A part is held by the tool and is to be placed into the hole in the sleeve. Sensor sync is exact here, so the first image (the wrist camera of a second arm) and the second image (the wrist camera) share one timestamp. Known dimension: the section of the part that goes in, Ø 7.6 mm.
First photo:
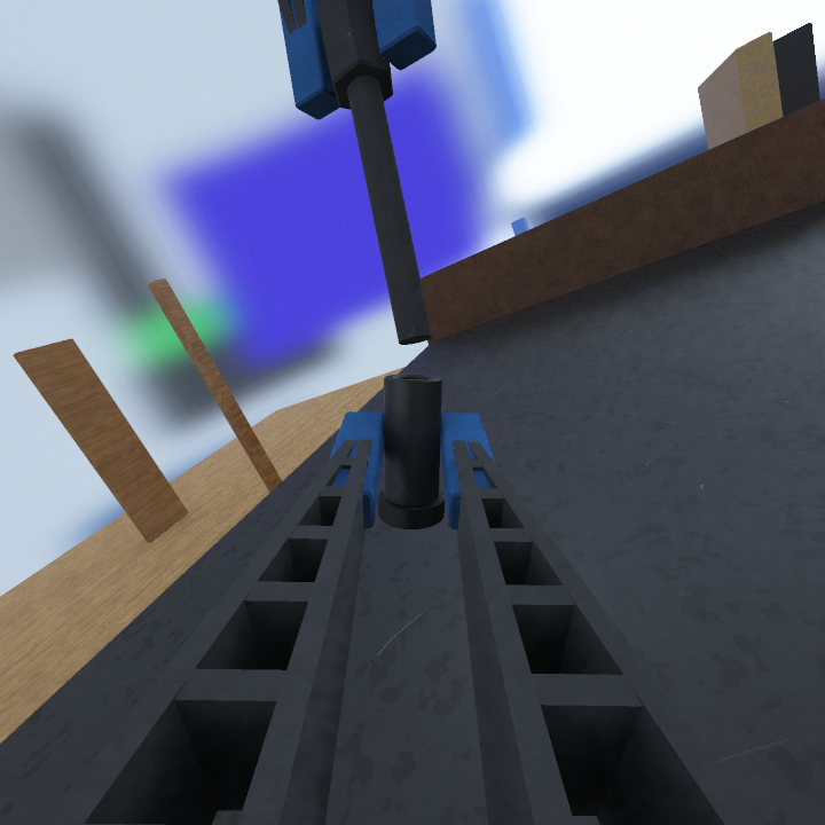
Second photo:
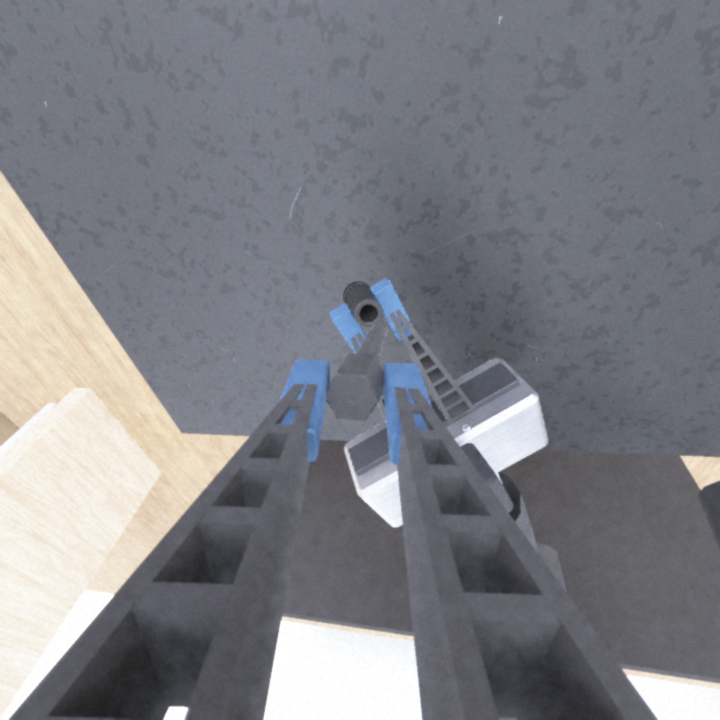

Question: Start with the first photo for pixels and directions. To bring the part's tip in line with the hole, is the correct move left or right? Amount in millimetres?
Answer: 0 mm

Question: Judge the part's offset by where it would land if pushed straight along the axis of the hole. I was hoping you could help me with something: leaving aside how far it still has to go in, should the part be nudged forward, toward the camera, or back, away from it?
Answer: back

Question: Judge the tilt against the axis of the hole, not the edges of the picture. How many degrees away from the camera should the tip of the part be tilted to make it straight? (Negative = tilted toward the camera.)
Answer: 13°

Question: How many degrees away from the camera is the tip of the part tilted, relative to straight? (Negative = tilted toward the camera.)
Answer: -13°

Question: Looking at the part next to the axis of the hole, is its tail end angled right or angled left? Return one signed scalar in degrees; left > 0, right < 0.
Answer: 12
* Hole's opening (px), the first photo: (413, 376)
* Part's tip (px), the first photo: (415, 340)
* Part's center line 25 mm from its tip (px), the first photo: (393, 231)
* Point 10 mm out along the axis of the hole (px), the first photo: (413, 334)
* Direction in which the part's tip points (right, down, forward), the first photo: [0.20, 0.98, -0.03]
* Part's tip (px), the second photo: (379, 329)
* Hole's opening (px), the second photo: (369, 313)
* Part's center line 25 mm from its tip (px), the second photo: (373, 344)
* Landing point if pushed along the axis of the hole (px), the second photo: (375, 323)
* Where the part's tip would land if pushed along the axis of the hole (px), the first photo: (415, 379)

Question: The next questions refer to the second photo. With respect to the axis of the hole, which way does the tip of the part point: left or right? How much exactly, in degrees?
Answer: 17° right
